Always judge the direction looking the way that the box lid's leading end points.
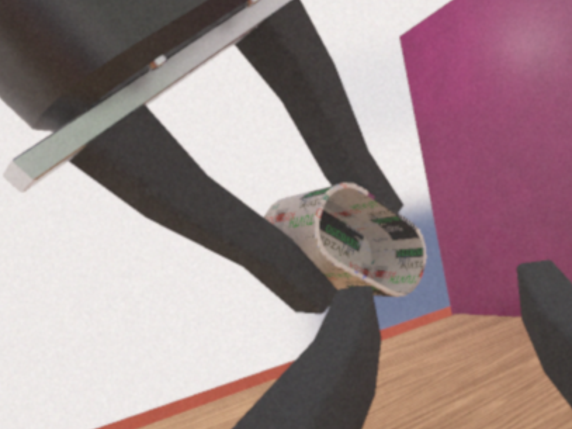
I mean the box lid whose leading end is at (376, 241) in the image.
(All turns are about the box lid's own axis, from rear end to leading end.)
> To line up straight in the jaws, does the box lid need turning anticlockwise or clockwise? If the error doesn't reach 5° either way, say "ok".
anticlockwise

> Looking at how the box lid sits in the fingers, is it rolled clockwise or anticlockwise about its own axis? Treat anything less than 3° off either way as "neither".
clockwise
